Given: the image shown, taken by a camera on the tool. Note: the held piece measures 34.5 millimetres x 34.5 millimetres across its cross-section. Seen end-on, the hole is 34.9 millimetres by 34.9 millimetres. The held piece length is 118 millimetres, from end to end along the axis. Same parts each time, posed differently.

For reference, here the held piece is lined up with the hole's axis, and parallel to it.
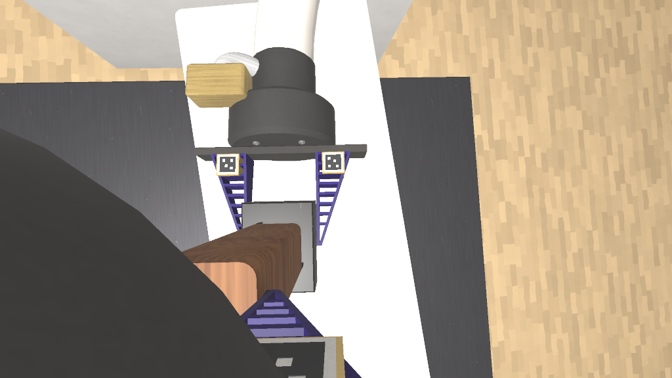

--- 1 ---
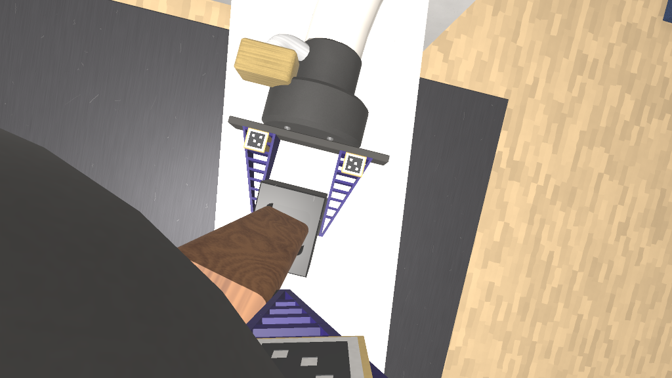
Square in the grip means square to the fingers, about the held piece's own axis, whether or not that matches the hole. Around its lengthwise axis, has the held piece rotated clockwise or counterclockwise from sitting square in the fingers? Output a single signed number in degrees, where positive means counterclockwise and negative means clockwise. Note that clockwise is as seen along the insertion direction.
-28

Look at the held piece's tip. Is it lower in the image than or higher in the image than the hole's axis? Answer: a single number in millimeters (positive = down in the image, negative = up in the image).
-0.2

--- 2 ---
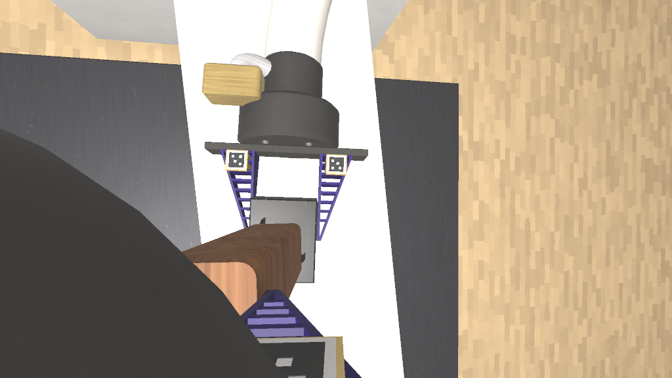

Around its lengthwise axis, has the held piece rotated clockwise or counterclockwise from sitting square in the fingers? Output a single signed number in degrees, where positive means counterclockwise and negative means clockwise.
0

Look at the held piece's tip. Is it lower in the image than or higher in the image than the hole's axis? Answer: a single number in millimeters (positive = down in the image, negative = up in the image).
0.5
